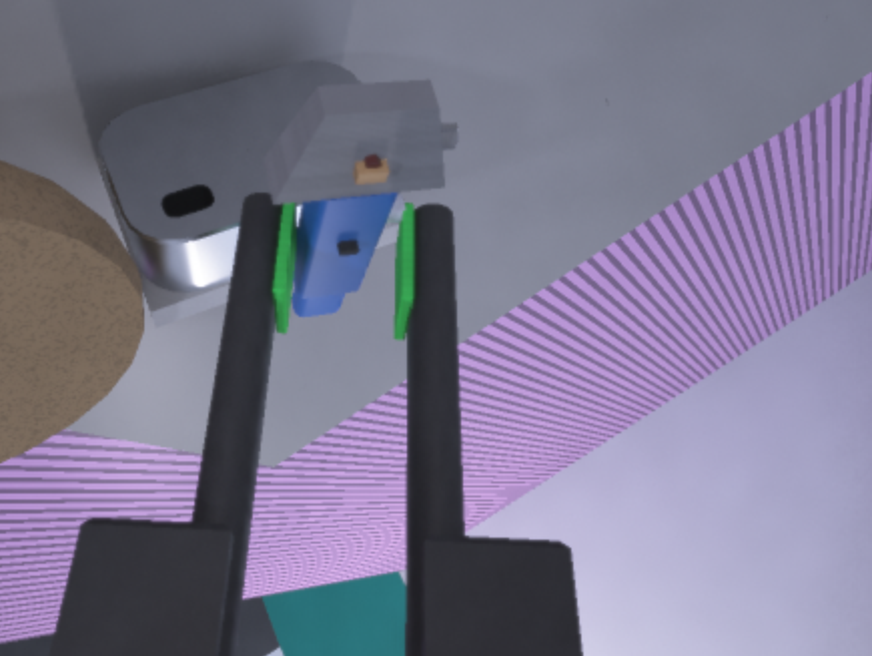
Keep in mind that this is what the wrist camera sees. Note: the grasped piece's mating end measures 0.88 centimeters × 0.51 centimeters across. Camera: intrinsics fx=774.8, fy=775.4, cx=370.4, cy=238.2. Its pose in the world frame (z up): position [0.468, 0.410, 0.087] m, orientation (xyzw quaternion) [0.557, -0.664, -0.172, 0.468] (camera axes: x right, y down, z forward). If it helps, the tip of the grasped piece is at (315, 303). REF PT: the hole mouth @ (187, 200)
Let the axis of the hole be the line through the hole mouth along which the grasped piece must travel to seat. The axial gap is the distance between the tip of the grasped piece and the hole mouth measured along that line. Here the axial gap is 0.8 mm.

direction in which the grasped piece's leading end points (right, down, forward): [-0.19, 0.48, 0.85]
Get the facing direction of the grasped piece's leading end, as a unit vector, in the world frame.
[-0.99, 0.07, -0.15]
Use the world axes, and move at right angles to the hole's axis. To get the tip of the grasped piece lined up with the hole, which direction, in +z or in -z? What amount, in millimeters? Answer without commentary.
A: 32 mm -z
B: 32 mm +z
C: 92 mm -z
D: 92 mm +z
A
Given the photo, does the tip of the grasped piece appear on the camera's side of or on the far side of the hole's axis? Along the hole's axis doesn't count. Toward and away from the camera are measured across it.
camera's side
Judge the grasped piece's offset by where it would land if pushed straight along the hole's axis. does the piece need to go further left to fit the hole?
yes
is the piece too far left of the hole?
no
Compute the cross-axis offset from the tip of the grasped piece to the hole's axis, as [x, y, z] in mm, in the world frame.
[0.0, 13.9, -32.4]
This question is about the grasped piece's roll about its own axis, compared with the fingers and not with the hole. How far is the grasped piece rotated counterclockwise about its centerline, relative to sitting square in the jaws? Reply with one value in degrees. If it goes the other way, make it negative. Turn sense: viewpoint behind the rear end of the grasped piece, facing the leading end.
+16
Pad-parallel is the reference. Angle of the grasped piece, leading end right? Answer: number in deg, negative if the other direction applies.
-8
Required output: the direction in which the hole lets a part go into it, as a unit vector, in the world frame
[-1.00, 0.00, 0.00]
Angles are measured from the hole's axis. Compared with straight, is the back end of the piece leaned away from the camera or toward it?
Toward the camera
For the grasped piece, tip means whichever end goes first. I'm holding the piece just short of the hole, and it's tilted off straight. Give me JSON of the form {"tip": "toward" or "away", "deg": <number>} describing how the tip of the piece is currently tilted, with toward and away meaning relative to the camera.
{"tip": "away", "deg": 7}
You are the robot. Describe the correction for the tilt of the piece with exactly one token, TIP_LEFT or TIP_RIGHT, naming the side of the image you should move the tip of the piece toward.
TIP_RIGHT
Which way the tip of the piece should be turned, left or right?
It should be turned to the right.
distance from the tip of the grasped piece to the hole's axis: 35 mm
